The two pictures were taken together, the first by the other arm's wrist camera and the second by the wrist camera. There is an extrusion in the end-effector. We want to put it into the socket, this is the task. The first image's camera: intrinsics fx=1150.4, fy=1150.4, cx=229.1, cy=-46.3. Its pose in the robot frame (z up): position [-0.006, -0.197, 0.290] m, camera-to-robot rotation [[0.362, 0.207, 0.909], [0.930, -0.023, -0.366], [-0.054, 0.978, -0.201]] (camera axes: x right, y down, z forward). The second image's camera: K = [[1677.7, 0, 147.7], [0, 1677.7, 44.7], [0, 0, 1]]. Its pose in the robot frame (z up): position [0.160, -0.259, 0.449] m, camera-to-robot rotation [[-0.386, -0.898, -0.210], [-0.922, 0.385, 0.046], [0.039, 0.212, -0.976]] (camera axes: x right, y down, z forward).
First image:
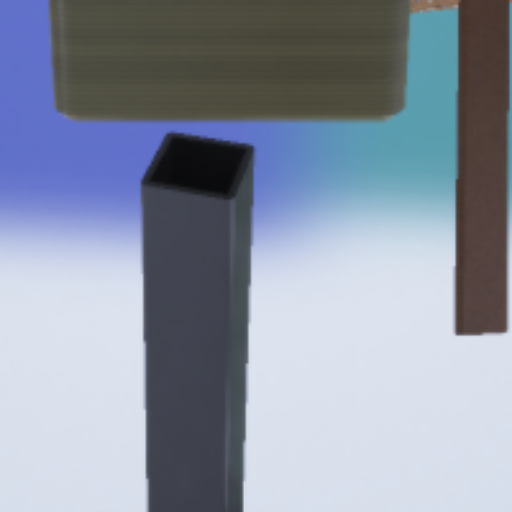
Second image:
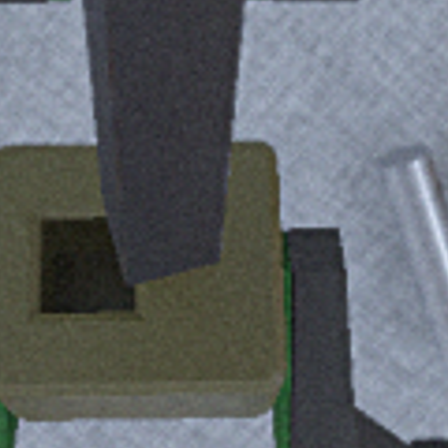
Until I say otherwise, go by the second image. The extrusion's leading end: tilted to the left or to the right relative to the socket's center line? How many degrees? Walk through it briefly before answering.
Leading end at (161, 228)
50 mm back along its center line: (159, 12)
If it were straight, that would be at (148, 85)
The difference has a component of 11.0 px to the right
At about 13.65 px/mm, that's 11.0 / 13.65 = 0.8 mm
Its back end leans asin(0.8 / 50) = 1° that way, so its leading end points to the left
Answer: left, 1°
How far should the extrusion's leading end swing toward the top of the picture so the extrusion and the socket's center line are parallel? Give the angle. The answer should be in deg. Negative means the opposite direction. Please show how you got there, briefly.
Leading end at (161, 228)
50 mm back along its center line: (159, 12)
If it were straight, that would be at (148, 85)
The difference has a component of 75.0 px toward the top of the picture
At about 12.98 px/mm, that's 75.0 / 12.98 = 5.8 mm
Its back end leans asin(5.8 / 50) = 7° that way, so its leading end points toward the bottom of the picture
Answer: 7
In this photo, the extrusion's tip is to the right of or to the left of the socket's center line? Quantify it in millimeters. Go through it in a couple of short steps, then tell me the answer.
Leading end at (161, 228), socket at (86, 262)
Gap along the axis ≈ 12.1 mm
Pushed straight in, it lands at (163, 251)
Its miss has a component of 76.1 px to the right
Scale that way ≈ 9.28 px/mm
Offset = 76.1 / 9.28 = 8.2 mm
Answer: right, 8.2 mm
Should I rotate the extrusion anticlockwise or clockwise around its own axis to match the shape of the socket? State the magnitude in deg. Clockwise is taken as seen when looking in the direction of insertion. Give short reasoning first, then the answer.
Across its leading end, its midline runs from (113, 240) to (208, 216)
Matched to the socket, that would run from (111, 229) to (210, 227)
So it's rolled about 14° anticlockwise
Answer: clockwise, 14°
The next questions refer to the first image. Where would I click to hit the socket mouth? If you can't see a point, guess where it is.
(279, 63)
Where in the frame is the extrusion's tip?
(199, 164)
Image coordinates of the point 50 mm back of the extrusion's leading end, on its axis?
(196, 496)
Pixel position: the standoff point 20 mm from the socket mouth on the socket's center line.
(276, 235)
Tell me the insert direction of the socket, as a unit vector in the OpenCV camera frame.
[0.00, -0.95, -0.32]
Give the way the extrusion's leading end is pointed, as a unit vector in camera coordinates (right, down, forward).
[0.02, -0.90, -0.43]
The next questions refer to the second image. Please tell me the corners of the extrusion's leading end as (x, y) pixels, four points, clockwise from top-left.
(100, 195), (195, 171), (222, 261), (125, 287)
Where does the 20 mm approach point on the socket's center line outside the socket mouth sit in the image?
(74, 223)
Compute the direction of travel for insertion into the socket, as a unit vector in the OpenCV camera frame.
[0.03, 0.31, 0.95]
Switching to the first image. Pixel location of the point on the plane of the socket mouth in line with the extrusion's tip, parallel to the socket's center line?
(198, 59)
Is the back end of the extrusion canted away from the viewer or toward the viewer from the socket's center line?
away
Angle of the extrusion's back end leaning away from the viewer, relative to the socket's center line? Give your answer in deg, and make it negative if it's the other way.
7
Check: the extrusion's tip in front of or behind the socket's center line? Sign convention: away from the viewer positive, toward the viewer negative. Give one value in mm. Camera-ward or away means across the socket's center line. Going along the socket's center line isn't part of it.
1.0
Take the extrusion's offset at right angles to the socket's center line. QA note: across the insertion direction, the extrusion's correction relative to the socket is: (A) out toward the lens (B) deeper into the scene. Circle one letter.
A
